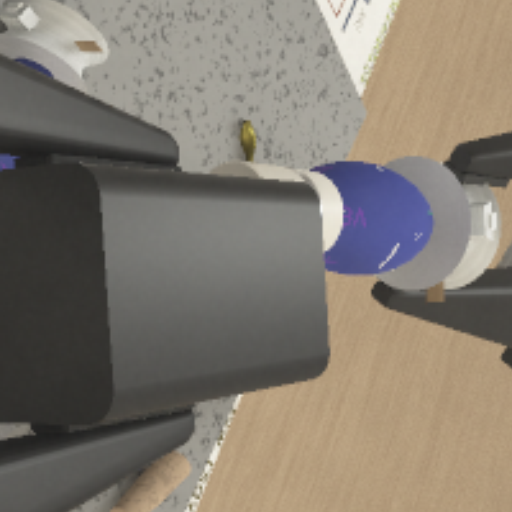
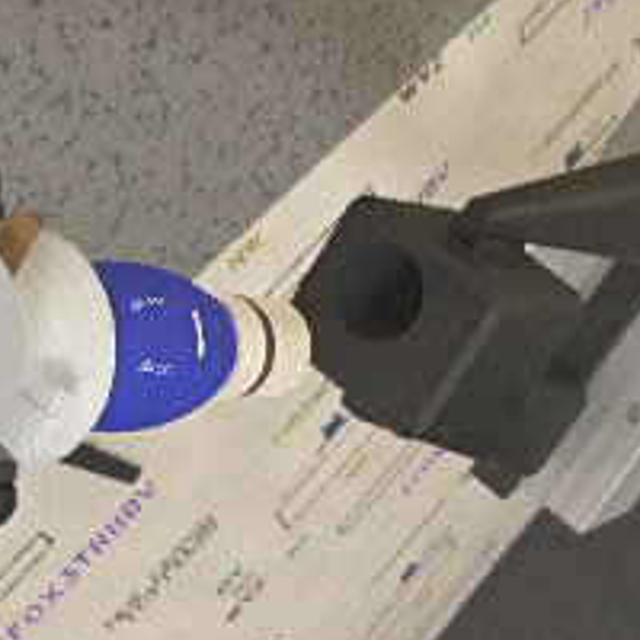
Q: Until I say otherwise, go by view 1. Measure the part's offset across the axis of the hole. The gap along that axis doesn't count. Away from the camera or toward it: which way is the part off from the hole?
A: away

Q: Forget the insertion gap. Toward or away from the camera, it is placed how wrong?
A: Too far away from the camera

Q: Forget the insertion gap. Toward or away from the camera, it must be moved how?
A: Toward the camera

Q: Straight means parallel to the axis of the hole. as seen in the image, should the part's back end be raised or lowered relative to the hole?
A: it should be raised.

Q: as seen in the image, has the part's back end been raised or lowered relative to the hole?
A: it's been lowered.

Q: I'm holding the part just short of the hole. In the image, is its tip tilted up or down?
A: Up

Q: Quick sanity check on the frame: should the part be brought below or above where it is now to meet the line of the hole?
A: Below
